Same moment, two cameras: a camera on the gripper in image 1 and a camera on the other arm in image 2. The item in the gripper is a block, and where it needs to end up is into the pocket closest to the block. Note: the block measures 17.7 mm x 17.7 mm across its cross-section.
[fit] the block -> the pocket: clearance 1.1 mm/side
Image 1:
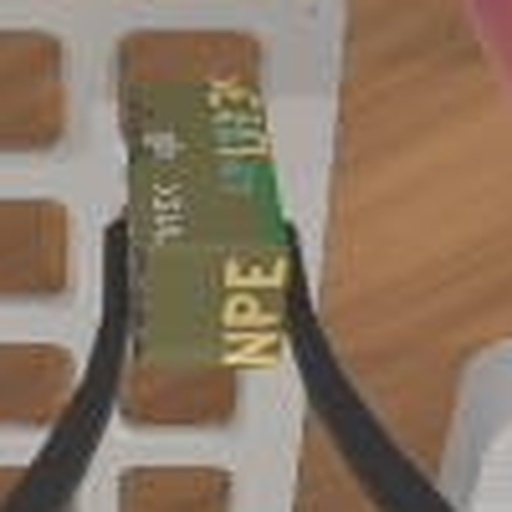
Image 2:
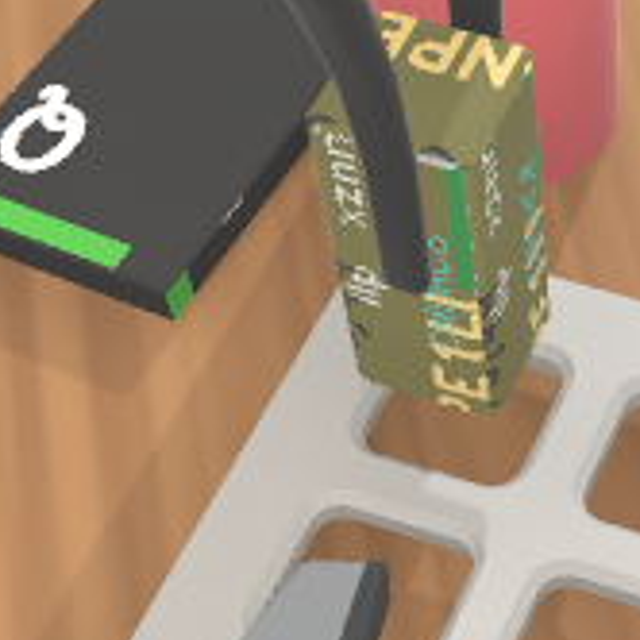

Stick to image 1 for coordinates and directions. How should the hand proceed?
It's lined up and straight, so slide it straight in.

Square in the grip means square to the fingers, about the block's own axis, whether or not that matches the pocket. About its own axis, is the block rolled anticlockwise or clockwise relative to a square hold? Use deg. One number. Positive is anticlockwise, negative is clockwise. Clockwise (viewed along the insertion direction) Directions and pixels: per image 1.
0

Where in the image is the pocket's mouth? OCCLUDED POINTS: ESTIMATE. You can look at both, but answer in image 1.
(188,98)

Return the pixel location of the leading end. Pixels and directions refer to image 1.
(192,134)

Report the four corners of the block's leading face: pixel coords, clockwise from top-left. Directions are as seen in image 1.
(133,82), (254,82), (248,185), (132,185)

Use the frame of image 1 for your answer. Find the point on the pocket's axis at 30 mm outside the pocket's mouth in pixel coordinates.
(200,218)

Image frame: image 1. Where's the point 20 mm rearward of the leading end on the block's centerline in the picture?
(200,218)

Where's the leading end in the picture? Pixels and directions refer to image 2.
(455,343)

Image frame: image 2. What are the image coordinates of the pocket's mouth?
(462,398)

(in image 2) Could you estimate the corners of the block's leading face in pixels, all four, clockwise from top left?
(418,274), (547,311), (494,416), (361,377)

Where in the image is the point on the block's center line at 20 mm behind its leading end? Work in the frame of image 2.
(438,220)

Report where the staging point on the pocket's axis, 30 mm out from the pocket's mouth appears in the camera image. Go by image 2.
(438,219)

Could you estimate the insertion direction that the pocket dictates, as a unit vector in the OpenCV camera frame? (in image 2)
[-0.01, 0.51, 0.86]

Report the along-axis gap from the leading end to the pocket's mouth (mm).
10.0

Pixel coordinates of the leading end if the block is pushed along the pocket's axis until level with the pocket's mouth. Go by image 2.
(462,398)

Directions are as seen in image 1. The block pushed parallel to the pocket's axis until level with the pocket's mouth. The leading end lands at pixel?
(188,98)

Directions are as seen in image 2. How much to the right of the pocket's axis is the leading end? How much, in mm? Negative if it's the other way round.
0.0
